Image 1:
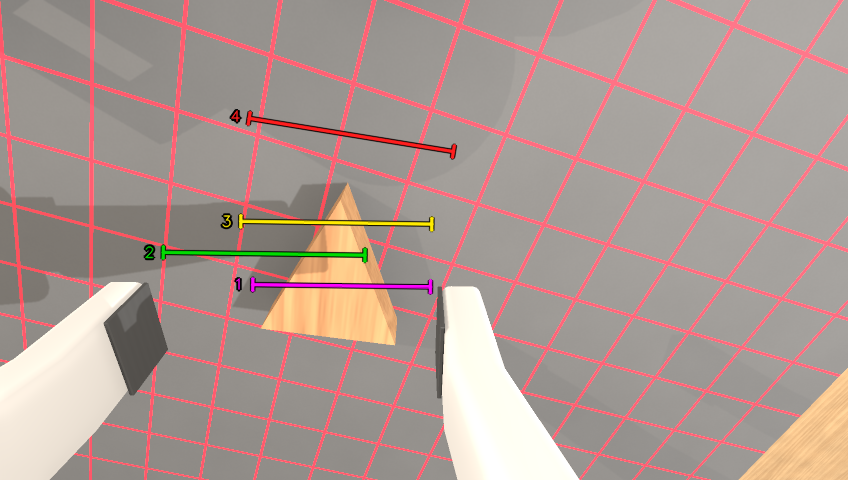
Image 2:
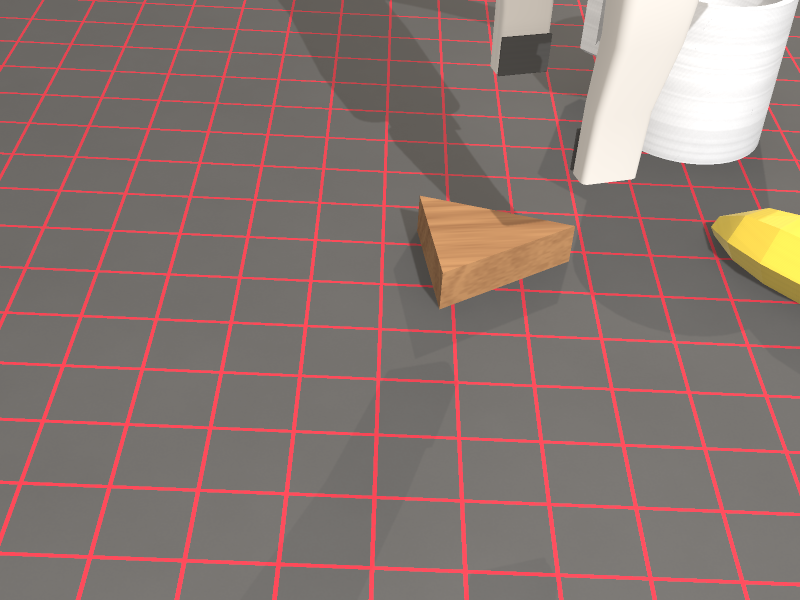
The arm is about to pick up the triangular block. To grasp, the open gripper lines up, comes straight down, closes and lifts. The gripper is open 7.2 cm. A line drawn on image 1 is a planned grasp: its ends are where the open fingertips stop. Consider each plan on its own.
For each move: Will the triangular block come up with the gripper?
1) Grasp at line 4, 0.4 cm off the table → No
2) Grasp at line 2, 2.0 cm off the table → No
